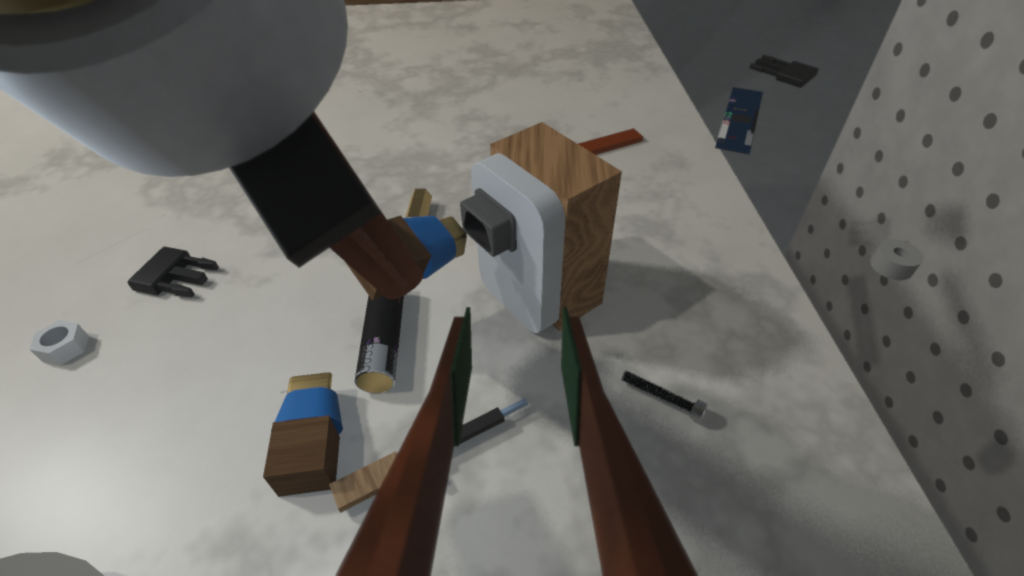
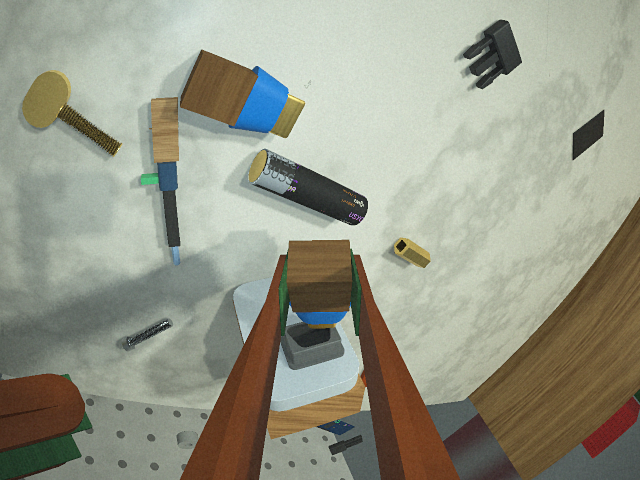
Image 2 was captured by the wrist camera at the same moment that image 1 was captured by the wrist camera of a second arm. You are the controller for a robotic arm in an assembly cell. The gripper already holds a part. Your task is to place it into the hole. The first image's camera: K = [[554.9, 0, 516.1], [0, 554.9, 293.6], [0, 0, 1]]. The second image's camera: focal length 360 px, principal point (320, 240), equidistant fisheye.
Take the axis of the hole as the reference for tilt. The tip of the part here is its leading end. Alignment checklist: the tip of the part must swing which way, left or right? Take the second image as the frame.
left

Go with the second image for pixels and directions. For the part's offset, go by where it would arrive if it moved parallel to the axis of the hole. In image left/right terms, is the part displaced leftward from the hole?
No

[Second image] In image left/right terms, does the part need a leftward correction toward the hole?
Yes

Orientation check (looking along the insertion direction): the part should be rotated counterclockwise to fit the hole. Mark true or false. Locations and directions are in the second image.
True

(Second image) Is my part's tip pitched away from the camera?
Yes.

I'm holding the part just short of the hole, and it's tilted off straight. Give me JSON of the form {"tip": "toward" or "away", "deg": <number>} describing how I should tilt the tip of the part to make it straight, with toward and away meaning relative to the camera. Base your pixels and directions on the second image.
{"tip": "toward", "deg": 15}

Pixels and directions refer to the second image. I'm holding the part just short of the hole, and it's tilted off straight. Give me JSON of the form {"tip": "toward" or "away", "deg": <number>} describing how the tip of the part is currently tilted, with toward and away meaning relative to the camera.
{"tip": "away", "deg": 15}

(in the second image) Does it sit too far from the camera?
Yes.

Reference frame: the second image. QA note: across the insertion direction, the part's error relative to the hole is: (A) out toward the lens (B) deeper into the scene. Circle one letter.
B

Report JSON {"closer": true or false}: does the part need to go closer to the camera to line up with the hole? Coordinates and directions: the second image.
{"closer": true}
